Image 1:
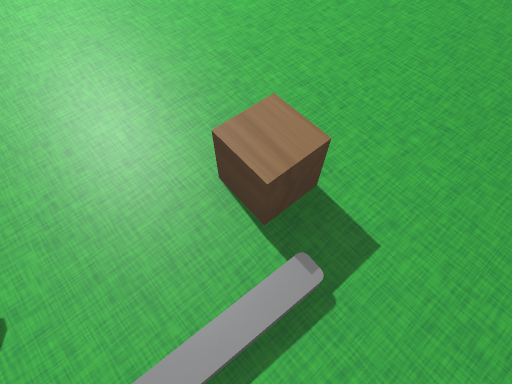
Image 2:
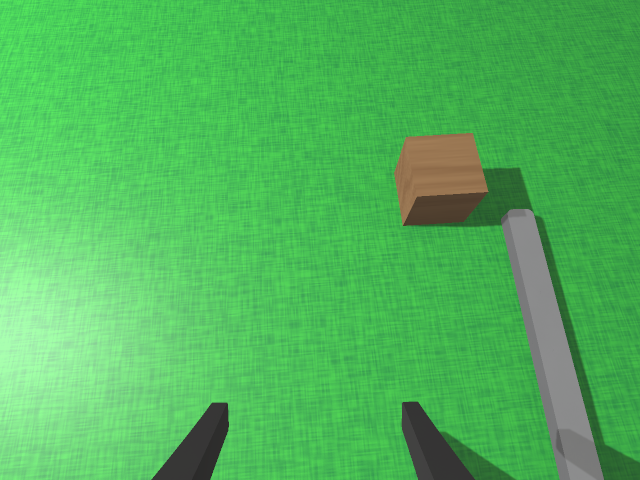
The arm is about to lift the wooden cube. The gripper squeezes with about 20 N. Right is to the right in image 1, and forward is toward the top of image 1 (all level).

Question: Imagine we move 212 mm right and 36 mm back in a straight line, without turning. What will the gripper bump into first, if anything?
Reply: Nothing
